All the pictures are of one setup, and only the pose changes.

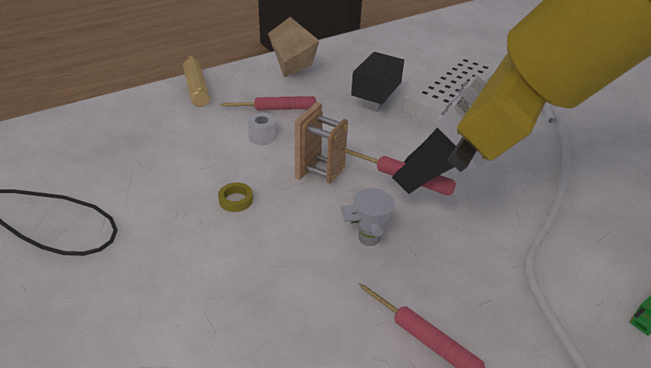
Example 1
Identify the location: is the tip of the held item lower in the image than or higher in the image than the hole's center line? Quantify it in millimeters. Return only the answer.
0 mm

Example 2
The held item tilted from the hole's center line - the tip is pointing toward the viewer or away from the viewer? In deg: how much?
0°

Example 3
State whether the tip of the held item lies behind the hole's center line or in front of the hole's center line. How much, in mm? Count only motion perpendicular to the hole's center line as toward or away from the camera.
0 mm
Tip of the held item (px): (340, 148)
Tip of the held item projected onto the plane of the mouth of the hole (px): (337, 147)

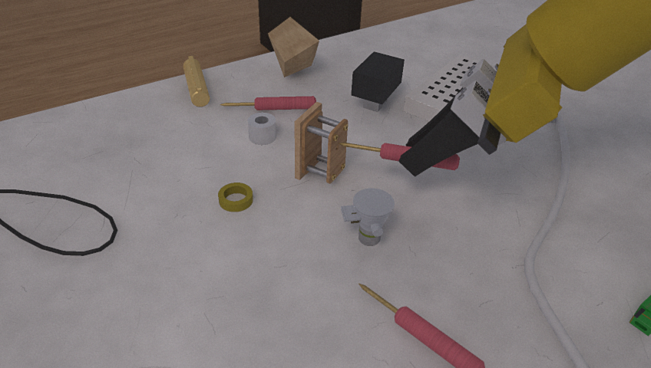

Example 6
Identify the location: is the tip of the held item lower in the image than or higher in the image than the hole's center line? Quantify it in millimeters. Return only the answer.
Higher, 3 mm

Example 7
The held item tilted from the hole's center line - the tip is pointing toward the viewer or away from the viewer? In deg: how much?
Toward, 14°

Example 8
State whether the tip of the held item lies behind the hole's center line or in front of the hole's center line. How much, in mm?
In front, 3 mm
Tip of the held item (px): (338, 143)
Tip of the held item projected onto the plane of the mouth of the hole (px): (337, 143)
